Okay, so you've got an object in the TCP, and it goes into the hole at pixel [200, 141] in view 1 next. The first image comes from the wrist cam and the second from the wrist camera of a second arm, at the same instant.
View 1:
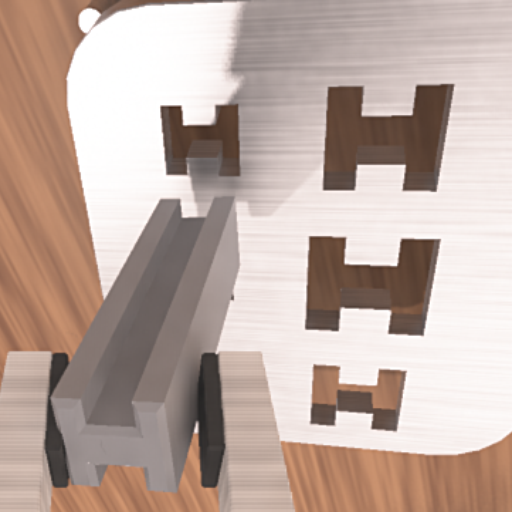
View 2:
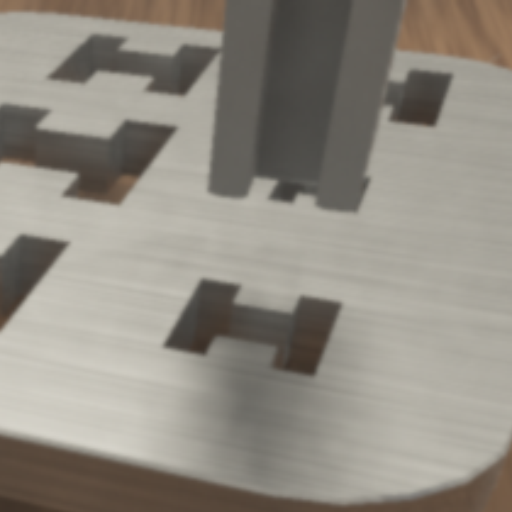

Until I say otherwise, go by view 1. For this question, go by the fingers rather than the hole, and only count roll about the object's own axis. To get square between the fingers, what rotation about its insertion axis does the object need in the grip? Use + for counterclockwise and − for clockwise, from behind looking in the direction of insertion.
-8°
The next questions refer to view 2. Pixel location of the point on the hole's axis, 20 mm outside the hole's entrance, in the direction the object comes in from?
(286,131)
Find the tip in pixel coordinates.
(292,169)
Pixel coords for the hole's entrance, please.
(254,324)
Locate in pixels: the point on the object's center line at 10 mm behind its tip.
(307,76)
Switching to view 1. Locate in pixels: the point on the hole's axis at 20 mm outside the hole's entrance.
(184,191)
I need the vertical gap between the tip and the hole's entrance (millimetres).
11 mm
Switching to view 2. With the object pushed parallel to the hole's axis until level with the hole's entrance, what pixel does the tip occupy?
(276,261)
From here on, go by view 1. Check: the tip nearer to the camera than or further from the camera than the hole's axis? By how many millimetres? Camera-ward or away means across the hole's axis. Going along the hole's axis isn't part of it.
Further, 14 mm
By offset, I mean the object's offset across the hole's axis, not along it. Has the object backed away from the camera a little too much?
Yes
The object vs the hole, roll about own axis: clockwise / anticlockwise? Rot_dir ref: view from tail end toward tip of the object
Anticlockwise
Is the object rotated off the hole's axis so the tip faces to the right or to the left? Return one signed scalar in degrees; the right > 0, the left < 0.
3
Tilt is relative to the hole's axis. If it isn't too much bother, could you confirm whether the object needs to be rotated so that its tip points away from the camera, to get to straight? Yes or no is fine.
No
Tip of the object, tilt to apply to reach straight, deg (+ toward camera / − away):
8°
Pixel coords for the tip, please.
(201,230)
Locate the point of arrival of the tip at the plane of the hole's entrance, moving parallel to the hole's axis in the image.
(208,203)
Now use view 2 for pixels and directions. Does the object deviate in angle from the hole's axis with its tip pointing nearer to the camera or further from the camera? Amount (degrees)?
Further, 9°
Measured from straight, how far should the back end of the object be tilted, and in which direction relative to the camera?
9°, away from the camera
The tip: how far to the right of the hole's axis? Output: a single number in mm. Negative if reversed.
1
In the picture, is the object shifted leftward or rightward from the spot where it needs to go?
It's shifted rightward.
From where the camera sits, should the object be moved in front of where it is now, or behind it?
in front
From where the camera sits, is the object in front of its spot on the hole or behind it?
behind
